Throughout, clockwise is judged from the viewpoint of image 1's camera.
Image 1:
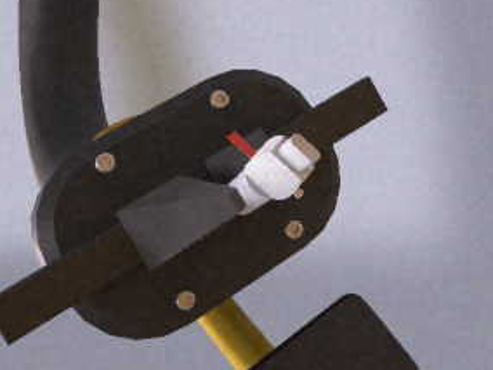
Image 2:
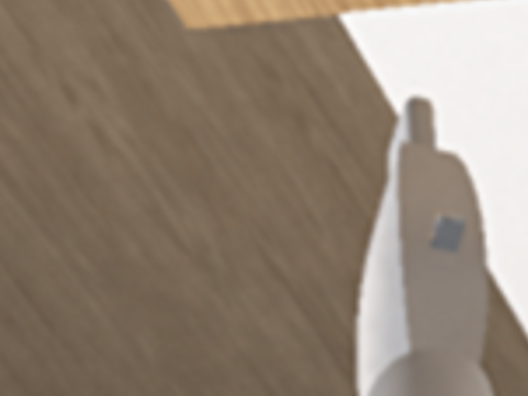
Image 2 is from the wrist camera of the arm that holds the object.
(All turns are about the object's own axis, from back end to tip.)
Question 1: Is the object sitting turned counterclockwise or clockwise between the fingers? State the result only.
Counterclockwise

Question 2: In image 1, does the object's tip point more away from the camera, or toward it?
Toward

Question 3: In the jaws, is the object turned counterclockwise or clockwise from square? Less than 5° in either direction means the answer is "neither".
Counterclockwise
